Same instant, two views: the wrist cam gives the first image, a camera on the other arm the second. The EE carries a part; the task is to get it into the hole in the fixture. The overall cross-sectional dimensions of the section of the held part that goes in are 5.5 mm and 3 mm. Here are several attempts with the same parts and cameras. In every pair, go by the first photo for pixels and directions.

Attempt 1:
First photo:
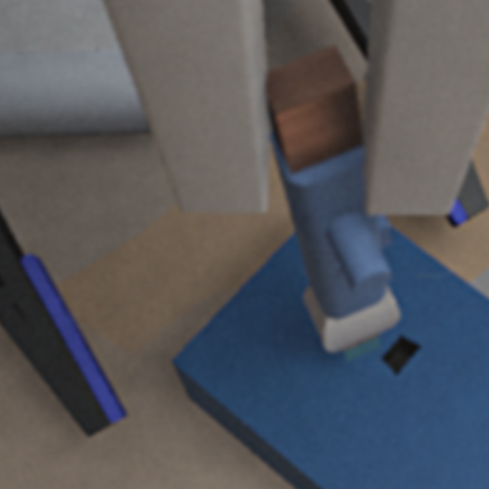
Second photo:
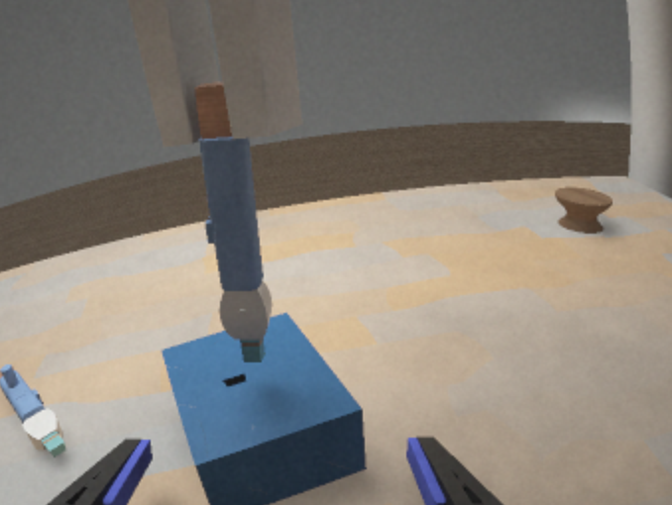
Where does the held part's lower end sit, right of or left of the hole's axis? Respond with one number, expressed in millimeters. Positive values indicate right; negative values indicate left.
-6.2
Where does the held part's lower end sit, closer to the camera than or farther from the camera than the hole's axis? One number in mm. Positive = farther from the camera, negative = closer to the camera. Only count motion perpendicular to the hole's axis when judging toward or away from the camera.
-2.1
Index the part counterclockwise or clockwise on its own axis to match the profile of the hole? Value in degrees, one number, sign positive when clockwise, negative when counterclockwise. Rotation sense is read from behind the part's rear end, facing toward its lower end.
-27
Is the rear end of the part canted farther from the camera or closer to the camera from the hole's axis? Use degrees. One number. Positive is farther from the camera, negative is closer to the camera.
1
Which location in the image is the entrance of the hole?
(400, 353)
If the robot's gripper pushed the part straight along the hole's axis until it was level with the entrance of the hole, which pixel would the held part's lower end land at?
(359, 362)
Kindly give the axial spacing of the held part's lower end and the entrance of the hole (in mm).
7.3 mm

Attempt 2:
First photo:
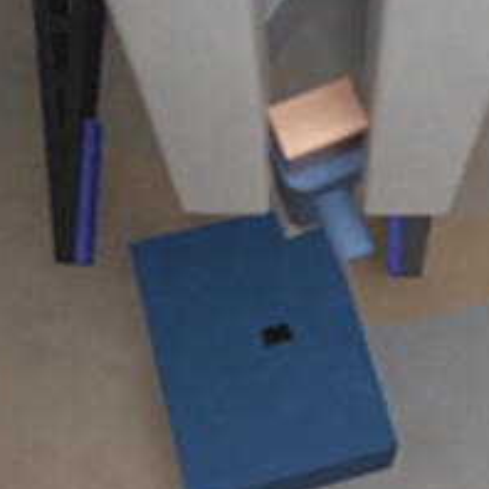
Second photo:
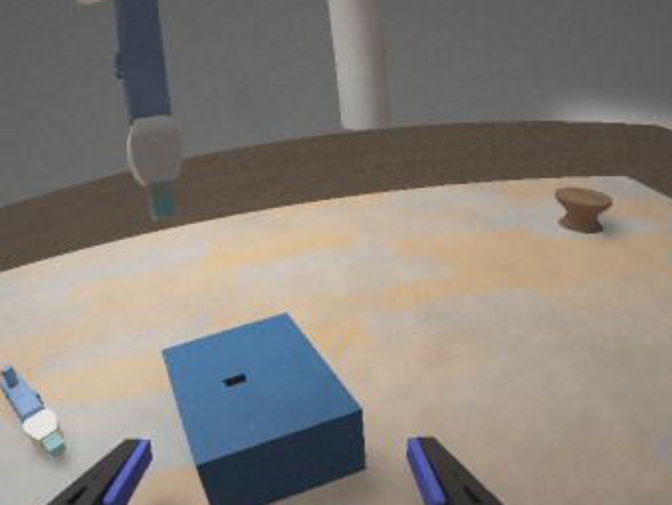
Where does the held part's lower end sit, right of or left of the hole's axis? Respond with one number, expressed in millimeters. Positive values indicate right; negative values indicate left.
6.8
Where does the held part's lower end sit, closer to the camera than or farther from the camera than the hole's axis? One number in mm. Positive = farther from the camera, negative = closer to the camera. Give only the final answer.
3.0
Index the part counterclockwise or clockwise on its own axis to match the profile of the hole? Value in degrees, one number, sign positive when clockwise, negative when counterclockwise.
7
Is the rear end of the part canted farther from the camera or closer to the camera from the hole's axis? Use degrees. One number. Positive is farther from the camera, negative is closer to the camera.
-19
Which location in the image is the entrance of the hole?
(276, 334)
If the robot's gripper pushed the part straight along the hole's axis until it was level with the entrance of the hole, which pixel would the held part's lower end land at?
(310, 318)
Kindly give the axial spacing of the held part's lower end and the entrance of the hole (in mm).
47.3 mm

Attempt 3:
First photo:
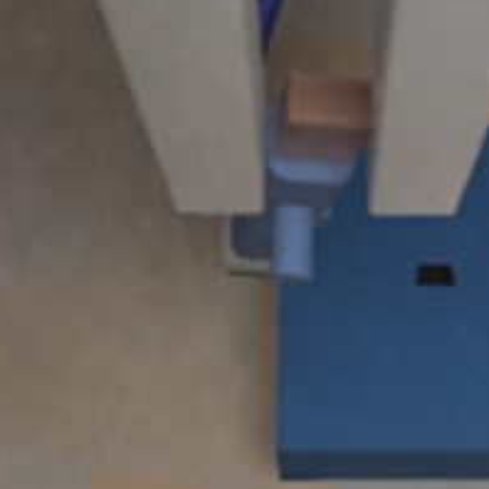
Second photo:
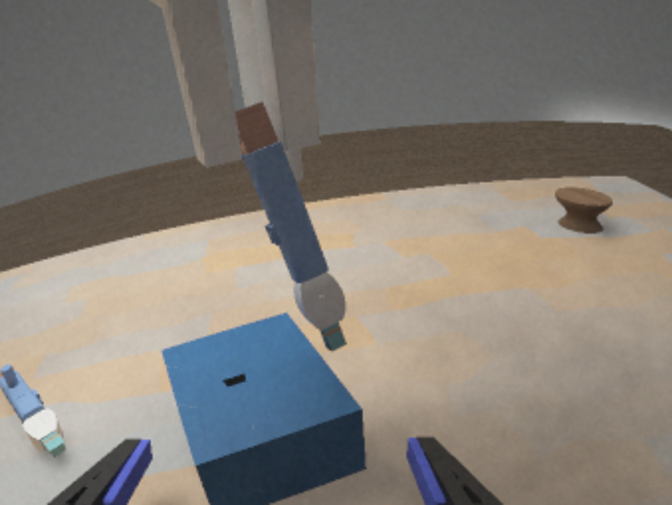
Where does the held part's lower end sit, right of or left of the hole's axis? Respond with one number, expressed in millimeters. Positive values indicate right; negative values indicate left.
-28.8
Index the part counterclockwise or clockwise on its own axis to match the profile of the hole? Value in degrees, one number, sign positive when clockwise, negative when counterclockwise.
0
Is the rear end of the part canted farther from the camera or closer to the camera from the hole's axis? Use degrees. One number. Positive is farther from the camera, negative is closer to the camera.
-10
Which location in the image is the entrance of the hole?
(434, 274)
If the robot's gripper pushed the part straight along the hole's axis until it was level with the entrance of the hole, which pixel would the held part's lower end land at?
(245, 269)
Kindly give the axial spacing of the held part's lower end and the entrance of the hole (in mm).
1.1 mm

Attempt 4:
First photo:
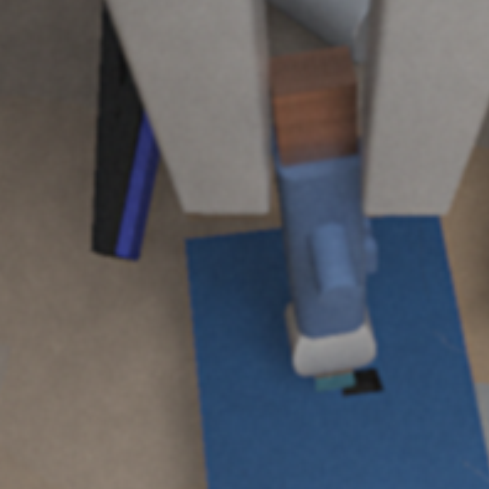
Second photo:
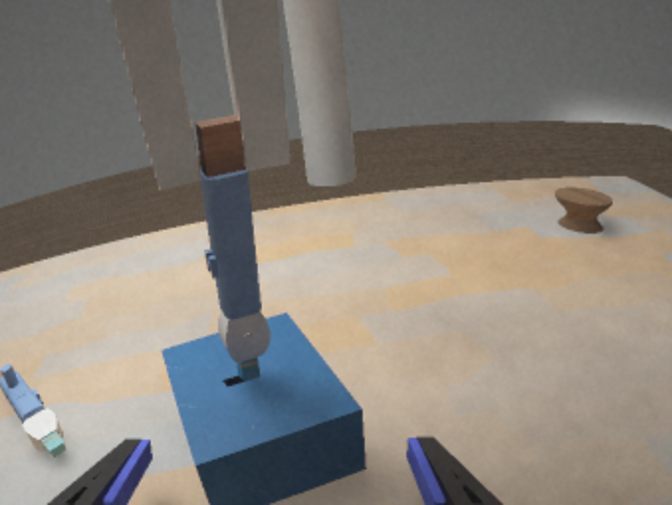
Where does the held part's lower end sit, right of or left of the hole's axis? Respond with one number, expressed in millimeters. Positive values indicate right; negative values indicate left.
-4.1
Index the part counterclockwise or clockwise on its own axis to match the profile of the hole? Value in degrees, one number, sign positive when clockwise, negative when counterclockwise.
2
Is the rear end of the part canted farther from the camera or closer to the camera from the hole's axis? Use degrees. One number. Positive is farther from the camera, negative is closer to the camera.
7
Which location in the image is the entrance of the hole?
(361, 381)
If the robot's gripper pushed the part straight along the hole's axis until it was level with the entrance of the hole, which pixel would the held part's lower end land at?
(333, 380)
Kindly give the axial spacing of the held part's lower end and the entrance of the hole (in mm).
0.4 mm

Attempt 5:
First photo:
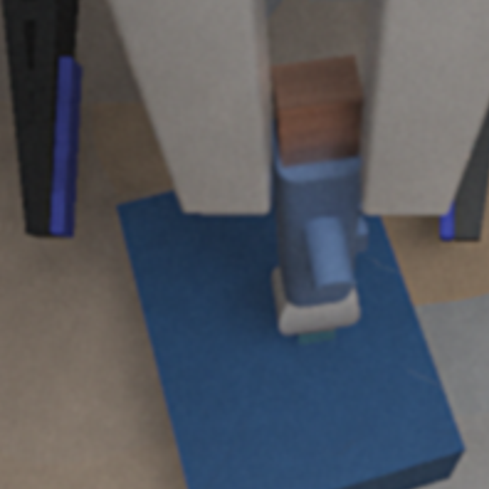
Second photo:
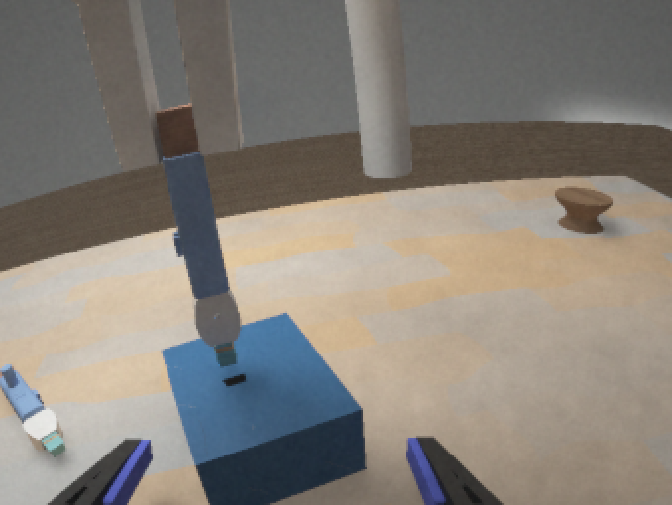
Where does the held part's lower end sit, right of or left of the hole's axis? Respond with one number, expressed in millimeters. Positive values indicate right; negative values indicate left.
1.5
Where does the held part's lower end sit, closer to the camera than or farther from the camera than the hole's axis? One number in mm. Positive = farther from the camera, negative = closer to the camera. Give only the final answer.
-4.4
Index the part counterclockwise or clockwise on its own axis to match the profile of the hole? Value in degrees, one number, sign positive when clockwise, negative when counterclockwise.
-7
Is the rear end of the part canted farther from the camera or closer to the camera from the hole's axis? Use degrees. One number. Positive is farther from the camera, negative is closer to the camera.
0
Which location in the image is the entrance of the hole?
(305, 313)
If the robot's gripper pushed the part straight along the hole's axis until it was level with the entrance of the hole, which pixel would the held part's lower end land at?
(315, 339)
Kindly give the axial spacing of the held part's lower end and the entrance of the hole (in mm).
2.9 mm

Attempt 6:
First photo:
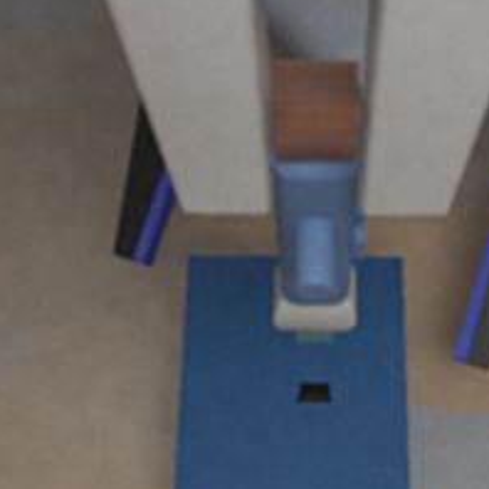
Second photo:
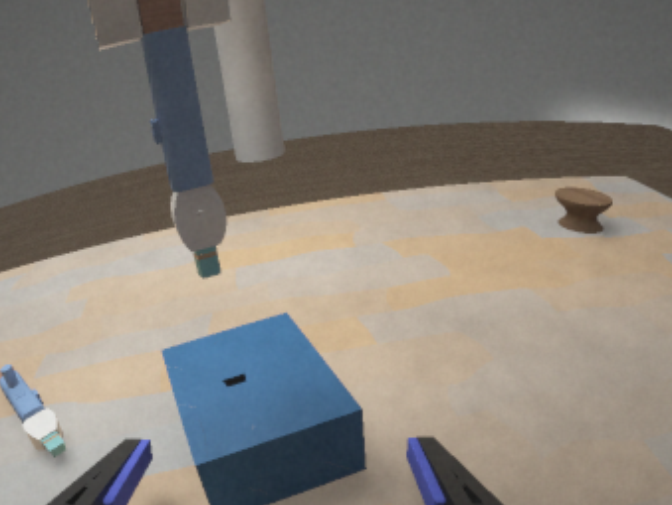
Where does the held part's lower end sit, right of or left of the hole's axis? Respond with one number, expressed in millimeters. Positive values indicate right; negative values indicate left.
0.0
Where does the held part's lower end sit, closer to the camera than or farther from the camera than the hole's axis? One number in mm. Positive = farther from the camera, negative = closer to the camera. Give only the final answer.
0.0
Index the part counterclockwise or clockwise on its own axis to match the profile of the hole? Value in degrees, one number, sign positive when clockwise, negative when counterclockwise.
0
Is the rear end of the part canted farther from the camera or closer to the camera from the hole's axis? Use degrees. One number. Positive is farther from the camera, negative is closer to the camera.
0
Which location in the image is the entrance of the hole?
(314, 392)
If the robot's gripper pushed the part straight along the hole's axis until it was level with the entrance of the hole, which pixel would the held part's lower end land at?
(314, 392)
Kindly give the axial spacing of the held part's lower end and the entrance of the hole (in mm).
30.5 mm
